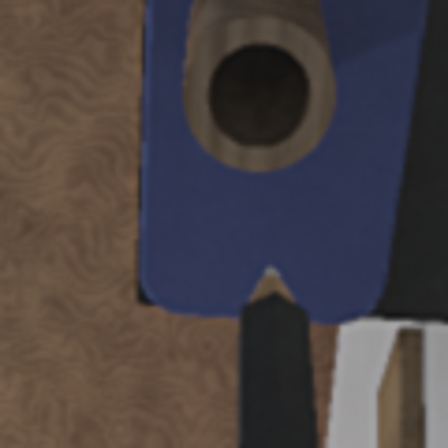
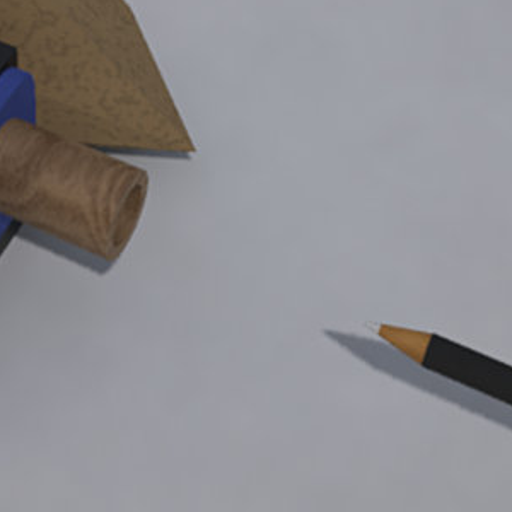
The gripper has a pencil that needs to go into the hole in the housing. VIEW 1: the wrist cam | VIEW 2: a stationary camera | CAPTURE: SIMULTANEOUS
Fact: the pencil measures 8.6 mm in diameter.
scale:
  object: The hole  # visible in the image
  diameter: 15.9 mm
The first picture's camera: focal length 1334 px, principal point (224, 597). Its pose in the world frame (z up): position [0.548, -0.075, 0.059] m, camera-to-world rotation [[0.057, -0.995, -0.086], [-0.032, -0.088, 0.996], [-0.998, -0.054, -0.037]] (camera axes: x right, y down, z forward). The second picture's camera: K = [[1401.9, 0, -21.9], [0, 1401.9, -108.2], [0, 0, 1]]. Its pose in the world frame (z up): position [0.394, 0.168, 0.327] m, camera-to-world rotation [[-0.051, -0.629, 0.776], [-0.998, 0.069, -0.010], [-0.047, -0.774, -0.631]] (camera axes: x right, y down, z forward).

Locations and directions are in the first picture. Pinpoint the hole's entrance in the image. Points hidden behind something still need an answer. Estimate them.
(259, 96)
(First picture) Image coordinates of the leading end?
(270, 270)
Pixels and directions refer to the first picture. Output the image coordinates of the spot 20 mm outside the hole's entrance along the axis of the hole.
(261, 143)
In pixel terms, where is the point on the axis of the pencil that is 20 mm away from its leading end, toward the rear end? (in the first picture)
(273, 352)
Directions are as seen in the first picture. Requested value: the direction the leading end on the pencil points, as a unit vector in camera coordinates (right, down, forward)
[0.01, -0.63, 0.78]
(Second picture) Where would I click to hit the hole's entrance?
(127, 215)
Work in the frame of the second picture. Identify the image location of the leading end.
(364, 322)
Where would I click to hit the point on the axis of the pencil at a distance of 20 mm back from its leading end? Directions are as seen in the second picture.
(453, 361)
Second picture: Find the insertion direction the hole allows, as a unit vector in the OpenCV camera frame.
[-0.86, -0.29, 0.42]
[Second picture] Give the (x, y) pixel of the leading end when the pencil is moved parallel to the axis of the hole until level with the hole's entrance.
(125, 219)
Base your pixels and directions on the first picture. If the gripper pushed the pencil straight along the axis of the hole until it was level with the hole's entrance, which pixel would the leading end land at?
(261, 103)
